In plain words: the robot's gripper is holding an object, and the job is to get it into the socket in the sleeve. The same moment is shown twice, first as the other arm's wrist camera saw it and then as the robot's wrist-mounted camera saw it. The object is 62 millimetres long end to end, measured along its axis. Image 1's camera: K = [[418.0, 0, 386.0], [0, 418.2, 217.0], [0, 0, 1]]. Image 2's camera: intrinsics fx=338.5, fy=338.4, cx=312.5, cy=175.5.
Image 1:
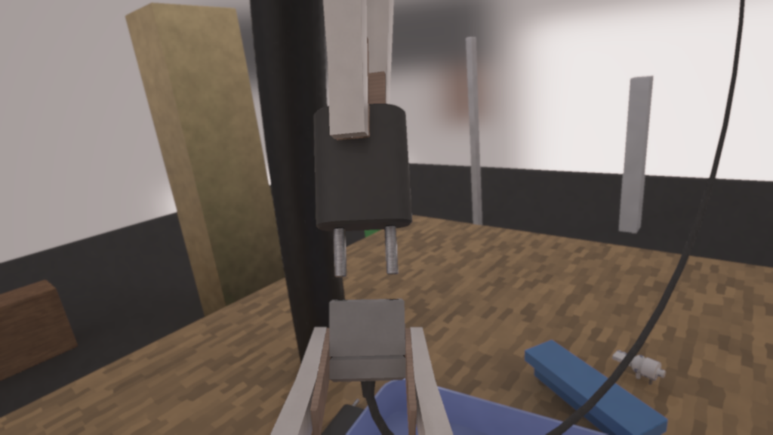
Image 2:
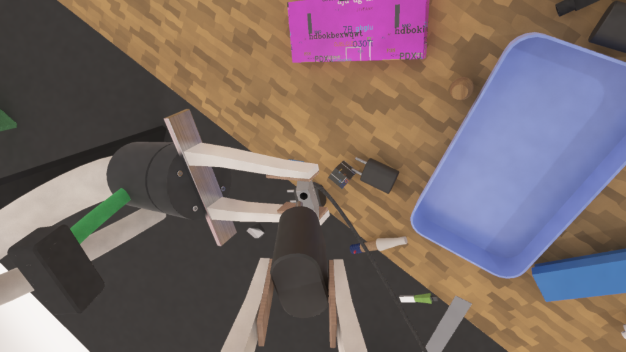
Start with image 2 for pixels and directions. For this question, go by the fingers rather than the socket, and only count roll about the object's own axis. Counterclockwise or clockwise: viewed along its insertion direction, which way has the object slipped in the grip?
It has slipped counterclockwise in the grip.
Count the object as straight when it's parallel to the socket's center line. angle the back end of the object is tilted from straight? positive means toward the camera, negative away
+2°
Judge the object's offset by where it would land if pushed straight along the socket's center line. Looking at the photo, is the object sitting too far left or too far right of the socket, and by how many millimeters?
Too far left, 2.1 mm
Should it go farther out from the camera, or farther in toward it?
Farther in toward the camera, 0.8 mm.
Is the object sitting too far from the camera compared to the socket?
Yes
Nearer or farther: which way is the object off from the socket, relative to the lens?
Farther
